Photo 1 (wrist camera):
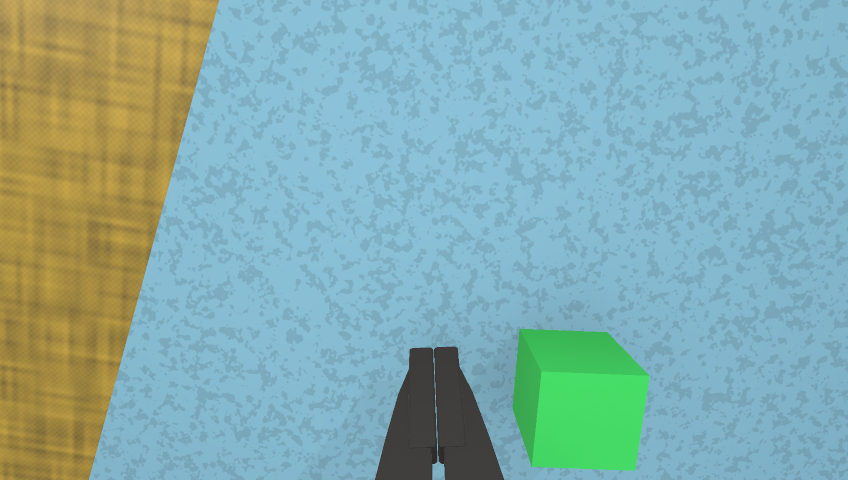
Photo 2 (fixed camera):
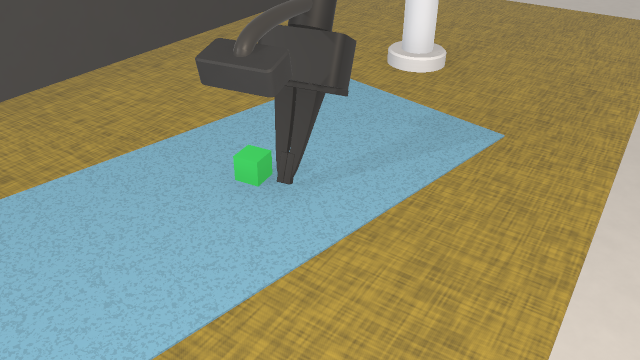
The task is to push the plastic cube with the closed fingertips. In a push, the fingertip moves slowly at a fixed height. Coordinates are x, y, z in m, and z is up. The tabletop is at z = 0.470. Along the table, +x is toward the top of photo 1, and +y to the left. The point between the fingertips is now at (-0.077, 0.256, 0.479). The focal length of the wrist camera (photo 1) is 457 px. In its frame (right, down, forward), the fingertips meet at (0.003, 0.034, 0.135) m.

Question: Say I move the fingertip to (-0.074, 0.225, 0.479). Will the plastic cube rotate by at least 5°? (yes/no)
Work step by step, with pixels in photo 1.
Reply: The push goes from (433, 356) to (538, 343).
In photo 1, it goes mostly right.
The center of mass is at (572, 394). Projected to the push's height, it's at (567, 385).
The push's line passes above the center of mass.
Pushing right, above the center of mass, turns it clockwise.
Answer: yes

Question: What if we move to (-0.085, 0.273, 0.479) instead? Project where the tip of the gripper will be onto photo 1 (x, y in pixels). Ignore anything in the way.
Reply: (377, 378)

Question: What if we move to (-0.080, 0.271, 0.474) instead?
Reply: (384, 357)
